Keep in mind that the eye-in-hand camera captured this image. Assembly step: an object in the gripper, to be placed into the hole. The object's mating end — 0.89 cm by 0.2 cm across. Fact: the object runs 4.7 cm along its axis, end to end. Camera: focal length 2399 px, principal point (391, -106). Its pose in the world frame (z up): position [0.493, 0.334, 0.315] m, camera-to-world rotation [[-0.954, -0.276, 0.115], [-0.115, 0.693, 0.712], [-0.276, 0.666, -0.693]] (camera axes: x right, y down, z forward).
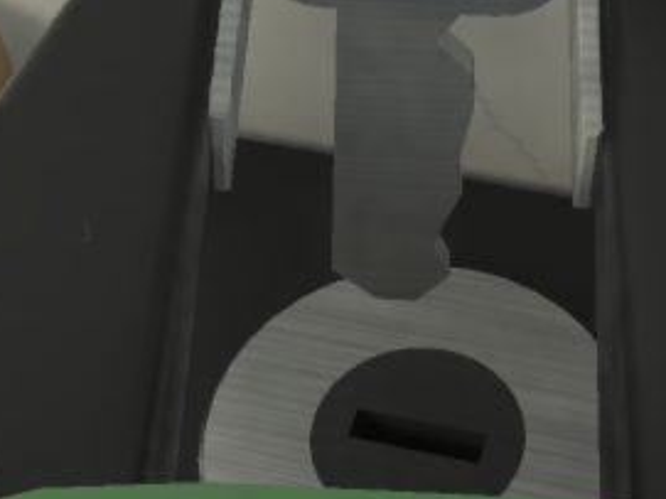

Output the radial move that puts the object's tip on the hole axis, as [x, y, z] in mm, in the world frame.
[-2.7, -0.5, 6.1]
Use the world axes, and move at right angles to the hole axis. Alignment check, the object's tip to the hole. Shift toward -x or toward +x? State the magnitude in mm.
-x, 2.7 mm
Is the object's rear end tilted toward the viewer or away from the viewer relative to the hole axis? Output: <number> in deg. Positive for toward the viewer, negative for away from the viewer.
1
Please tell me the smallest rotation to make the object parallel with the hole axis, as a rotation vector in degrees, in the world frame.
[-1, 0, 5]
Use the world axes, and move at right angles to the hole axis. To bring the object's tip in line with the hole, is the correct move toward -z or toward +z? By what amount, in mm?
+z, 6.1 mm
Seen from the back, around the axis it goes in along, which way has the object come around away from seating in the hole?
Counterclockwise
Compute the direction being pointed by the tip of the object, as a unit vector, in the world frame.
[-0.10, 1.00, 0.02]
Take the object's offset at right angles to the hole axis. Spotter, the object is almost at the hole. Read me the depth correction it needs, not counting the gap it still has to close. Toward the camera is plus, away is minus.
+6.7 mm
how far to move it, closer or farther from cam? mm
closer, 6.7 mm
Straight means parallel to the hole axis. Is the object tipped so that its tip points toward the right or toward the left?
Its tip points toward the left.
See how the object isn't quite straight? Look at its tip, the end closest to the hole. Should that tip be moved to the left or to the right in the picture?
Right
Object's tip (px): (396, 288)
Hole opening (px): (417, 436)
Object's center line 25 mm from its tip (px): (409, 37)
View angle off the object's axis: 38°
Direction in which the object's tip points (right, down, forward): [-0.03, 0.73, 0.68]
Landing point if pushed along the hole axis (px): (403, 358)
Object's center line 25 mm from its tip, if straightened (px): (372, 37)
